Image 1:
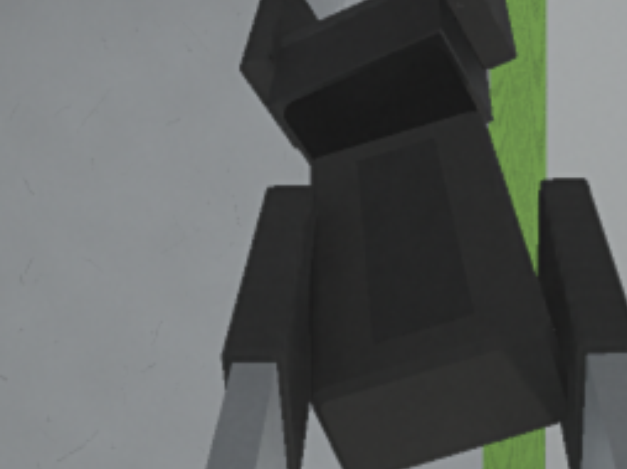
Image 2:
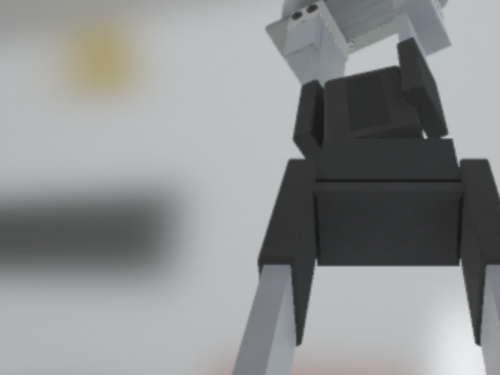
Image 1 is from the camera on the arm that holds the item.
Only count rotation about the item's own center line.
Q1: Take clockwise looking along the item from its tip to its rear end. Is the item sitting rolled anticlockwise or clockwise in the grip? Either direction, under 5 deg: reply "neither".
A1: clockwise

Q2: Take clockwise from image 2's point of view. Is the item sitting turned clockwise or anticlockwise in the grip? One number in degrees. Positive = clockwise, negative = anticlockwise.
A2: +14
